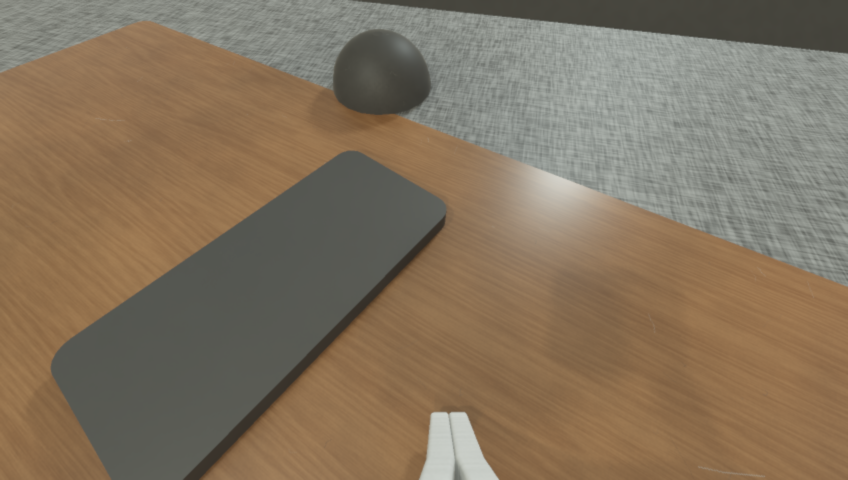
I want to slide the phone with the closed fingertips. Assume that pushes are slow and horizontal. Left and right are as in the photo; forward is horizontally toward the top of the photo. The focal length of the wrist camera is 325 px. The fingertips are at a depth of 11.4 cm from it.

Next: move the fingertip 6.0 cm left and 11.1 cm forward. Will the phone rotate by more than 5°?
Yes.

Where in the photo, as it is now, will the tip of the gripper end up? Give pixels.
[329, 195]

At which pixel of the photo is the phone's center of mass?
[284, 275]
